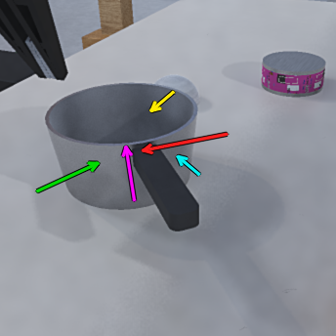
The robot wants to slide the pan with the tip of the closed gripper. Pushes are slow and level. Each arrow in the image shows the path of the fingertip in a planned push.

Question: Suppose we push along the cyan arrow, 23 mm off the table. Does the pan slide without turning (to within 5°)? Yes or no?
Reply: No
